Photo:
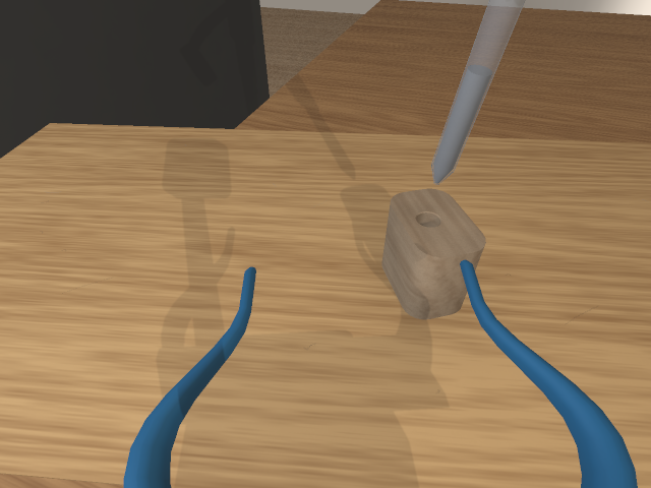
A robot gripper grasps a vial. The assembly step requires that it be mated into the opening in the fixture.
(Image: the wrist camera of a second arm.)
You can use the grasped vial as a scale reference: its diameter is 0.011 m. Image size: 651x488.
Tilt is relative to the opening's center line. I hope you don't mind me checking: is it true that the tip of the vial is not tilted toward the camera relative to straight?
Yes
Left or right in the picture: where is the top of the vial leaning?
Right
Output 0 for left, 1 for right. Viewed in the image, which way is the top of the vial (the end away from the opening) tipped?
1
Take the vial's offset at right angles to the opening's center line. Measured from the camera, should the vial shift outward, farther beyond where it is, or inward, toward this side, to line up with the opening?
Inward
